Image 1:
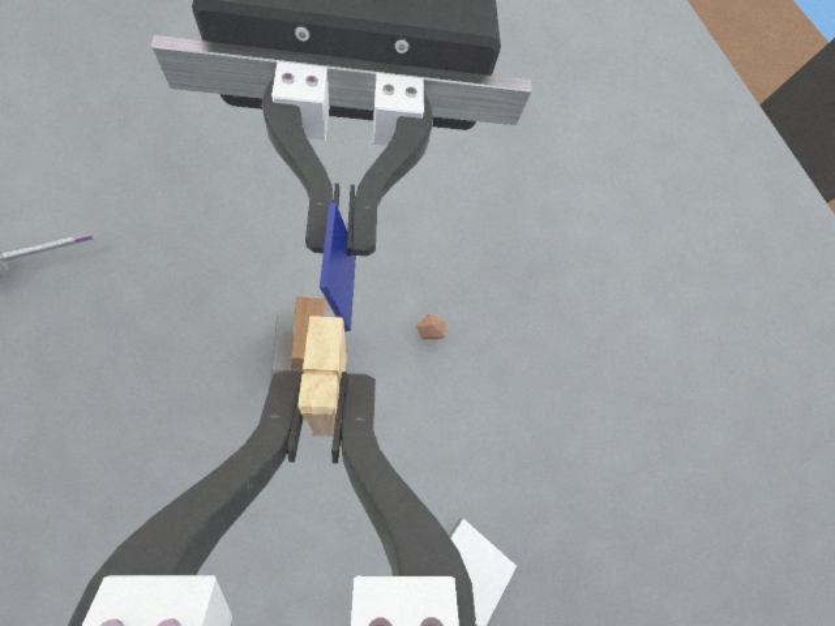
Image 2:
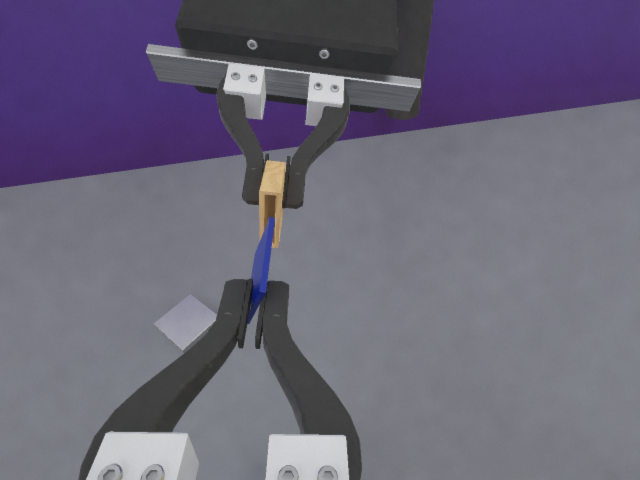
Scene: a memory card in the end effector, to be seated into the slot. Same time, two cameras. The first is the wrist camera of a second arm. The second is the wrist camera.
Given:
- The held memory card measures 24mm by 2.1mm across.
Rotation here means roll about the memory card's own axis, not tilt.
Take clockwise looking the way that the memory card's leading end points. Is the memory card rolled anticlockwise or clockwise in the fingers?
clockwise

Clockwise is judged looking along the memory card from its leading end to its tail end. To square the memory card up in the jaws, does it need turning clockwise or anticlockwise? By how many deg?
clockwise, 16 degrees

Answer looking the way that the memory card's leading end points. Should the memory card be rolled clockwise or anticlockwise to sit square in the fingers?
anticlockwise

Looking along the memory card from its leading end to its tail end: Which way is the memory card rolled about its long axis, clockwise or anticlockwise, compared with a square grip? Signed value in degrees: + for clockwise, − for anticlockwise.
-16
